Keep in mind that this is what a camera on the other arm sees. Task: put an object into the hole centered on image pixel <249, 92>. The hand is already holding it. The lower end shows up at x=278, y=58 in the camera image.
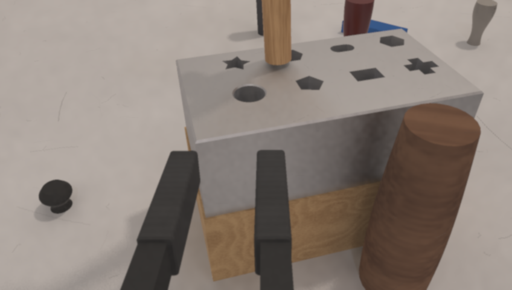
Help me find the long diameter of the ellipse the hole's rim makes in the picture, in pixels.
32 px
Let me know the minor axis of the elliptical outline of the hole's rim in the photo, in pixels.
17 px
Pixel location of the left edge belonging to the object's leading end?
x=264, y=59
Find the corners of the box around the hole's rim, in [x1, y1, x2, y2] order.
[233, 84, 265, 101]
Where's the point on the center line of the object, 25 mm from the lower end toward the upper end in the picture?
x=276, y=9
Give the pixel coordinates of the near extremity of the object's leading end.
x=278, y=65
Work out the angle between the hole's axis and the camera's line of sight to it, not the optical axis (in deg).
58°
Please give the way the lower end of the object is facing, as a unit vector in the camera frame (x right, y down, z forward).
[0.06, 0.79, 0.61]
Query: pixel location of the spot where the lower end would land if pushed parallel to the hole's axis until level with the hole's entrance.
x=278, y=62
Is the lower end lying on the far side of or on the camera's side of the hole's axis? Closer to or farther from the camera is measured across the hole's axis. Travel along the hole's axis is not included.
Far side
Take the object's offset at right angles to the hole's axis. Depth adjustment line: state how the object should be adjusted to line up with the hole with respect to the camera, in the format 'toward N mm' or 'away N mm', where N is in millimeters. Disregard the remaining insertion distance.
toward 27.9 mm
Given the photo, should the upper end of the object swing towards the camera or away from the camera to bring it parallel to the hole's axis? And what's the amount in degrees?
Towards, 1°
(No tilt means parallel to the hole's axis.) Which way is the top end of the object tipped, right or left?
It's tipped left.
